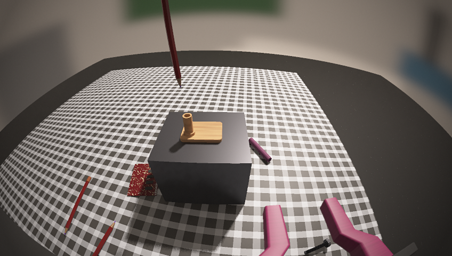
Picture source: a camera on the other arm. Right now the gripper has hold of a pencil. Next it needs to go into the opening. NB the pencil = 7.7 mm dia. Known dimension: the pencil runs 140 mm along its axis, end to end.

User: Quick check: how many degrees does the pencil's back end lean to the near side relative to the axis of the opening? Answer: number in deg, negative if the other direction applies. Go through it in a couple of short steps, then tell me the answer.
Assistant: If it were straight, the pencil would be seen about 67° from end-on
It's seen about 65° from end-on
Its back end leans 67 - 65 = 2° to the near side, so its lower end points to the far side
Answer: +2
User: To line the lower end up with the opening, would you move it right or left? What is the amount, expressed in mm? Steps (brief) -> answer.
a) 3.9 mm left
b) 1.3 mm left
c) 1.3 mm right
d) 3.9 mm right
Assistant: Lower end at [180, 88], opening at [187, 115]
Gap along the axis ≈ 40.6 mm
Pushed straight in, it lands at [184, 116]
Its miss has a component of 2.9 px left
Scale that way ≈ 0.74 px/mm
Offset = 2.9 / 0.74 = 3.9 mm
Answer: d
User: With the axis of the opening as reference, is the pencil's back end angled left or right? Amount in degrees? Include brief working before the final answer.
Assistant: Lower end at [180, 88]
50 mm back along its center line: [172, 49]
If it were straight, that would be at [176, 48]
The difference has a component of 4.2 px left
At about 0.89 px/mm, that's 4.2 / 0.89 = 4.7 mm
Its back end leans asin(4.7 / 50) = 5° that way, so its lower end points right
Answer: 5° left
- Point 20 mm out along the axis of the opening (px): [185, 102]
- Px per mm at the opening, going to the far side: 0.4
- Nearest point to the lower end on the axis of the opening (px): [183, 87]
